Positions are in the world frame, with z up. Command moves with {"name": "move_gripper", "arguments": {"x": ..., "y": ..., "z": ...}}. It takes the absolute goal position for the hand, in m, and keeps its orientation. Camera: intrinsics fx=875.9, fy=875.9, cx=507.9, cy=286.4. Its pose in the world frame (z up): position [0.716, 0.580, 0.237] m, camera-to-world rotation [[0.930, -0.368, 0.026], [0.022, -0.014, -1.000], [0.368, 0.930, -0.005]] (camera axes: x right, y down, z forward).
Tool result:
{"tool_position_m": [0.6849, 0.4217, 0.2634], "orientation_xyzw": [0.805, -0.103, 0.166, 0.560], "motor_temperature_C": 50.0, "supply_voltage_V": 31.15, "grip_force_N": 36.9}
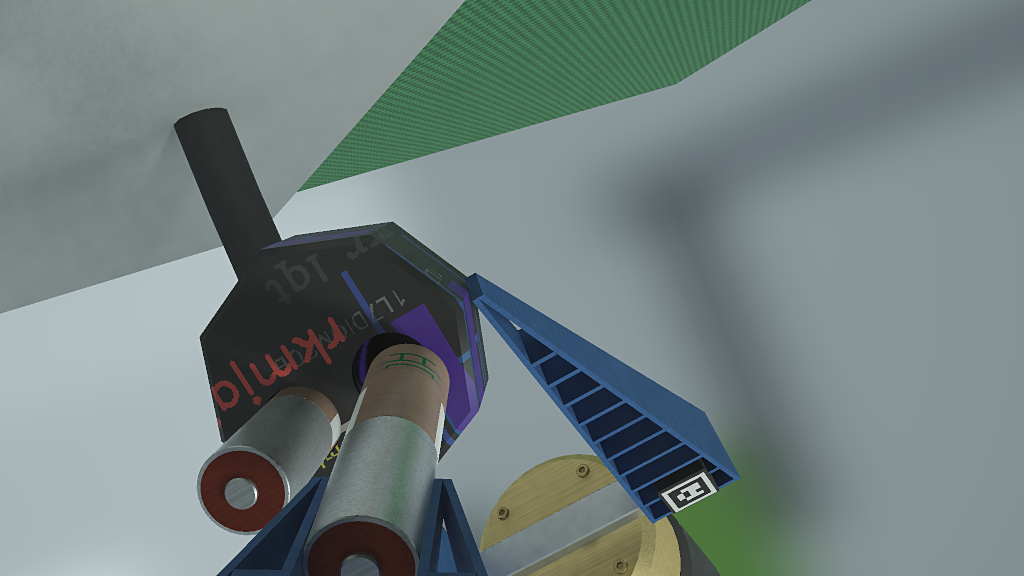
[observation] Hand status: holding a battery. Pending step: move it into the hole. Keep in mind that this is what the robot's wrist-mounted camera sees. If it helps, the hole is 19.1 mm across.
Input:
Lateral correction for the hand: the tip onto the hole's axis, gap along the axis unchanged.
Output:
{"name": "move_gripper", "arguments": {"x": 0.6807, "y": 0.4213, "z": 0.2616}}
